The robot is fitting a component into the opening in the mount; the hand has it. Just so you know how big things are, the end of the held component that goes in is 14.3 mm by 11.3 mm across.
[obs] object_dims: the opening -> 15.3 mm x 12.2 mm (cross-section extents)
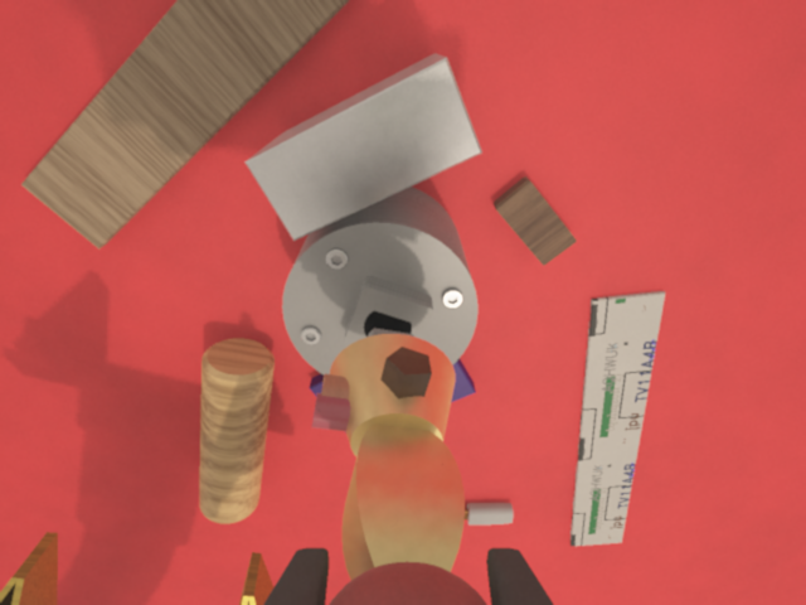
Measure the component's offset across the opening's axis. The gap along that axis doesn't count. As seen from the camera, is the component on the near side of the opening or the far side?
near
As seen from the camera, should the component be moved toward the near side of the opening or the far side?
far
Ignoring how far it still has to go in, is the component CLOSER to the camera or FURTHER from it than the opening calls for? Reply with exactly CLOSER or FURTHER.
CLOSER
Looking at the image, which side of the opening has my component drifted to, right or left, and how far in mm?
Right, 1.0 mm
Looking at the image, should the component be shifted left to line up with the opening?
Yes
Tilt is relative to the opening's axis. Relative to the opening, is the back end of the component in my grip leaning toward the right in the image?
Yes
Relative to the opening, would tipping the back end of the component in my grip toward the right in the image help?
No
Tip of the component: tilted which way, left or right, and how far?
3° to the left
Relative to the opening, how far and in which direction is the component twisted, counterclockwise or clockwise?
It's twisted 8° counterclockwise.
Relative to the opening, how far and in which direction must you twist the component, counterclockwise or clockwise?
Twist it 8° clockwise.
